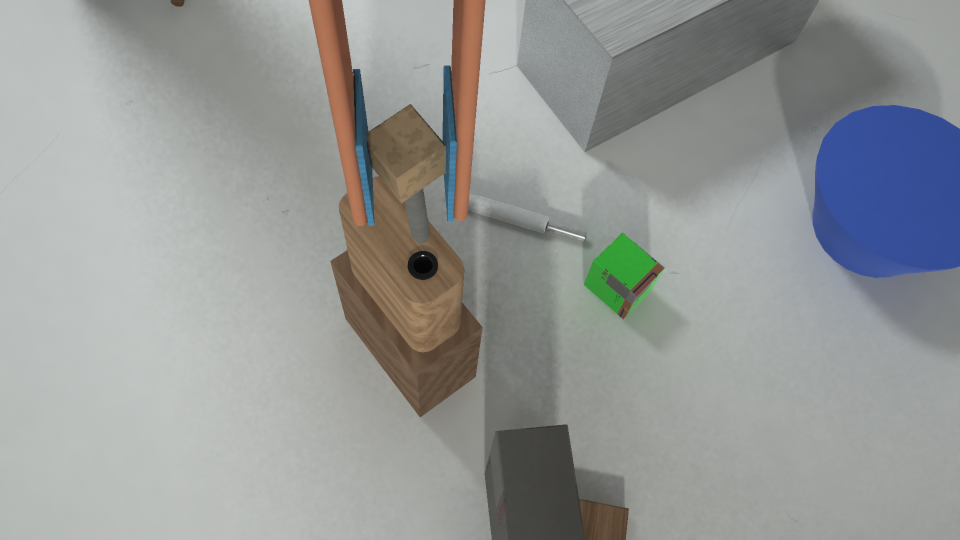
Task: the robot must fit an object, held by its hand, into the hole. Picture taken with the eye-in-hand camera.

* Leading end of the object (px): (421, 237)
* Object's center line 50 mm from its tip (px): (406, 156)
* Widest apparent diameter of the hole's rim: 19 px
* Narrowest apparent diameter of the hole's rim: 17 px
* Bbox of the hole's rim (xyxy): [413, 255, 432, 273]
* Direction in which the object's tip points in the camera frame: [0.00, 0.33, 0.94]
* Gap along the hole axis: 11 mm
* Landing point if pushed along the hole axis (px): (422, 254)
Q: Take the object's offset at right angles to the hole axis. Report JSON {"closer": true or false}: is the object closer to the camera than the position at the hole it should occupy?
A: {"closer": false}
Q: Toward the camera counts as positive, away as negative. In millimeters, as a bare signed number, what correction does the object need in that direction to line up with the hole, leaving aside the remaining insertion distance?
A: 3
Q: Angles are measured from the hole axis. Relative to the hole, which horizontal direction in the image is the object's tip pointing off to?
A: Right
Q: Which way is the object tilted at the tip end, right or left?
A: Right
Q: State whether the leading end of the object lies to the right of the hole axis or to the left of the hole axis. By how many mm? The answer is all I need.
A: 0 mm
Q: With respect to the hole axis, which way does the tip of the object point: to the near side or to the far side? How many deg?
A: Far side, 5°
